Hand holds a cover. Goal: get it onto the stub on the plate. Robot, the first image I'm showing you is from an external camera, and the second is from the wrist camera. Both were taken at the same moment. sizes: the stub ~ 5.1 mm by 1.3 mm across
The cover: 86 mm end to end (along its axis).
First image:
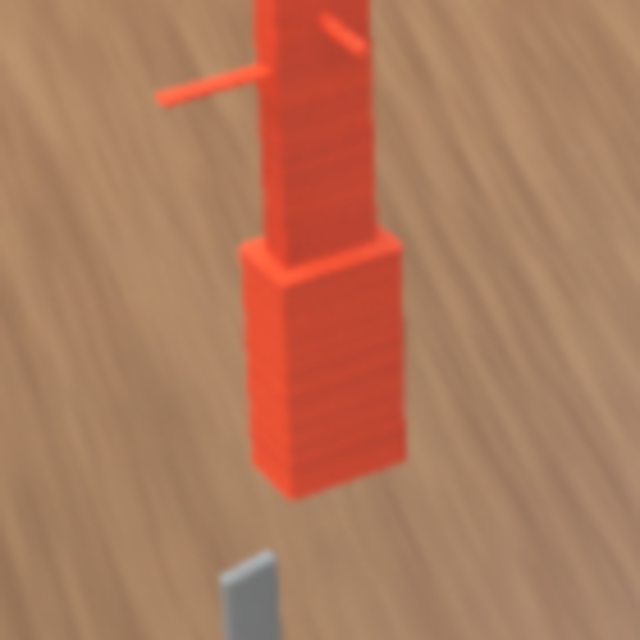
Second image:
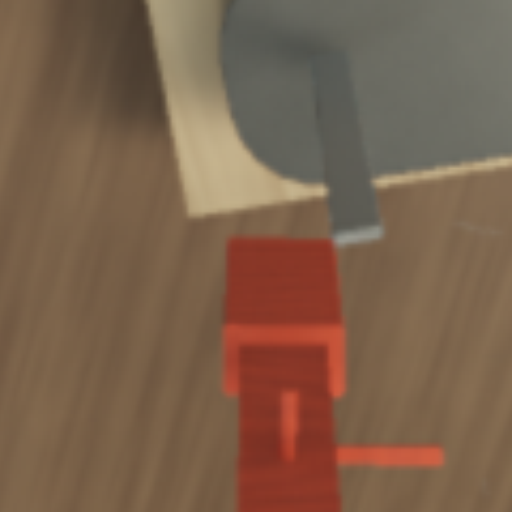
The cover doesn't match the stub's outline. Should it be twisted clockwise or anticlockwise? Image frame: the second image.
anticlockwise
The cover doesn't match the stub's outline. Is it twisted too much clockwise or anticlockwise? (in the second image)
clockwise
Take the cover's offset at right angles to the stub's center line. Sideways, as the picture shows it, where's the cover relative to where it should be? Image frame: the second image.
Too far left
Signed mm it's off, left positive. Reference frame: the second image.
7.7 mm
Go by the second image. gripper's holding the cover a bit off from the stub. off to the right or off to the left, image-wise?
to the left
